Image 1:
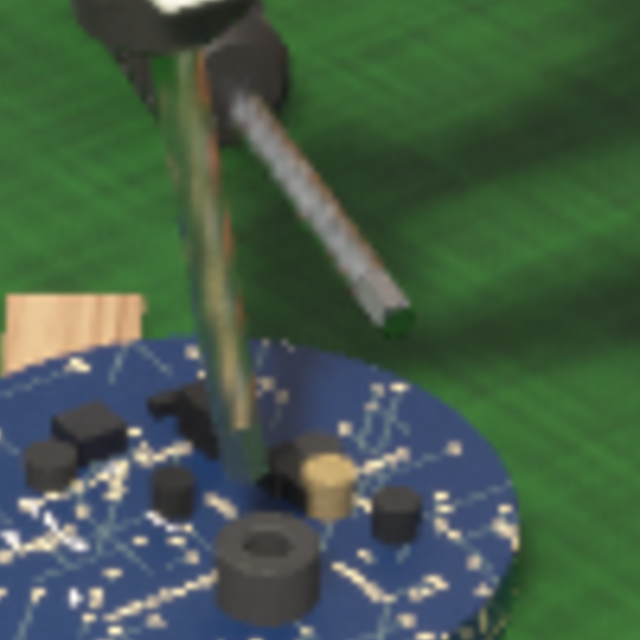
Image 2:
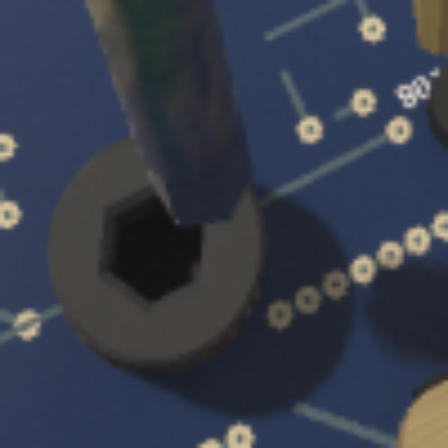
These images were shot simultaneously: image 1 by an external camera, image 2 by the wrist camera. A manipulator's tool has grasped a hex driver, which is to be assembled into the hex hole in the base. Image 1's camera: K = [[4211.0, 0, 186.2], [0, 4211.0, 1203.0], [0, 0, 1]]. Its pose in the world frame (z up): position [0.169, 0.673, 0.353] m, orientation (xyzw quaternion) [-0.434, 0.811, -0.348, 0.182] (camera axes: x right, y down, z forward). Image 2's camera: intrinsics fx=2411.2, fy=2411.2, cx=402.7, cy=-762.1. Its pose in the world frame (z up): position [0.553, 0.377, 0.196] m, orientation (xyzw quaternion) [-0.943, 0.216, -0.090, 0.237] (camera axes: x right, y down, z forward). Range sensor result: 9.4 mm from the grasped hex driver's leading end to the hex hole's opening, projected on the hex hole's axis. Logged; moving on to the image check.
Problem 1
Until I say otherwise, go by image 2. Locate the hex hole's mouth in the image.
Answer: [156, 245]
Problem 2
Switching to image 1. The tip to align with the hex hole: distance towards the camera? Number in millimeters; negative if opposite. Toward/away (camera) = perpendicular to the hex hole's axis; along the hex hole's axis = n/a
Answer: +3
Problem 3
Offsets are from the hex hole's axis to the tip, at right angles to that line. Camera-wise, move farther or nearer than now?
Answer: Nearer
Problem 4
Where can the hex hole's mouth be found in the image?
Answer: [268, 541]
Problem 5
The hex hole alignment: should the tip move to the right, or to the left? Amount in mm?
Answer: 3 mm right
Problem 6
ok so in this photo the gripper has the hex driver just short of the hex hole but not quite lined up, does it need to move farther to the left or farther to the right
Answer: farther to the right
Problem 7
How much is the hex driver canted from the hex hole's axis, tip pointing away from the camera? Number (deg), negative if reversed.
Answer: +7
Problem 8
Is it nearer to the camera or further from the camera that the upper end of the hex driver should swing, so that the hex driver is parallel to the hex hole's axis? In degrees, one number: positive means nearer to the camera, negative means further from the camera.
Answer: -7
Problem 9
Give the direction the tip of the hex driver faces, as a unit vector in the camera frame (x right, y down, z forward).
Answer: [0.14, 0.63, 0.76]
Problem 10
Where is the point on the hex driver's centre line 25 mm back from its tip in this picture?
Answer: [220, 325]
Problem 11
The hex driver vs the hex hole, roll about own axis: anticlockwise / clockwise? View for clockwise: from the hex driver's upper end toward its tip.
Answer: clockwise
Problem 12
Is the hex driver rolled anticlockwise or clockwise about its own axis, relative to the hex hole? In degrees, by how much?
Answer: 22° clockwise
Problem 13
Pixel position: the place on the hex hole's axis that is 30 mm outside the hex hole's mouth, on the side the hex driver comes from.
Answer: [272, 351]
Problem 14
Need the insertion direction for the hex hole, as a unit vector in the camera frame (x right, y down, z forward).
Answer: [-0.01, 0.72, 0.69]
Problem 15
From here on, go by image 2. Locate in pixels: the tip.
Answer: [203, 179]
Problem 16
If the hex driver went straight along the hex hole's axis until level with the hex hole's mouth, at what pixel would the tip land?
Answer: [203, 199]
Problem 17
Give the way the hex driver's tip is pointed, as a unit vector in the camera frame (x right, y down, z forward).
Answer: [0.02, 0.62, 0.79]
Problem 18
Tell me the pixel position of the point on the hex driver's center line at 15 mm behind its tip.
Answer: [180, 100]
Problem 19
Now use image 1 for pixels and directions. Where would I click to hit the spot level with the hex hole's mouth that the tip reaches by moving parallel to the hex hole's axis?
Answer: [244, 529]
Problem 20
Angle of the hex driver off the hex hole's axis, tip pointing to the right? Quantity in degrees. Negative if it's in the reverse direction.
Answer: +8
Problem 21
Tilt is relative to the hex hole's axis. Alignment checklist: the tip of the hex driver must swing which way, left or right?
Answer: left
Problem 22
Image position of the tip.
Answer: [245, 471]
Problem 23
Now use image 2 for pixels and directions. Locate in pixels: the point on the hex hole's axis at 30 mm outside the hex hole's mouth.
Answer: [145, 180]
